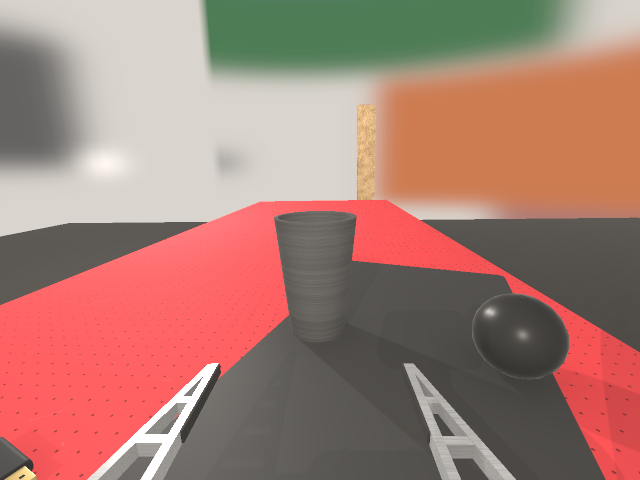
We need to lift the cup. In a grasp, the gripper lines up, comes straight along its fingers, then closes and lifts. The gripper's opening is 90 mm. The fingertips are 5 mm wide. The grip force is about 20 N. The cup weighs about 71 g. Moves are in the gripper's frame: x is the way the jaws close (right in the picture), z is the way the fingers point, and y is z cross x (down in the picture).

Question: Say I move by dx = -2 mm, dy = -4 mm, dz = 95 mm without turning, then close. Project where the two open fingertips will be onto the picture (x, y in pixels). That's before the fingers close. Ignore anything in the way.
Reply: (258, 289) and (370, 288)

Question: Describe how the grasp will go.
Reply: The fingers miss it, and close on air.

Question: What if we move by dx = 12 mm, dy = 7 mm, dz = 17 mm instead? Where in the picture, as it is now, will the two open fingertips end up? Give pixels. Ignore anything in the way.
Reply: (253, 359) and (414, 359)

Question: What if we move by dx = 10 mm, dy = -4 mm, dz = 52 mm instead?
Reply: (261, 313) and (398, 312)

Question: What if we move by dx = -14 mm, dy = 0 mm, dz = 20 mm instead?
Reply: (208, 345) and (367, 345)

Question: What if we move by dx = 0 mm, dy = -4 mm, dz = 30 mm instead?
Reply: (237, 330) and (389, 329)
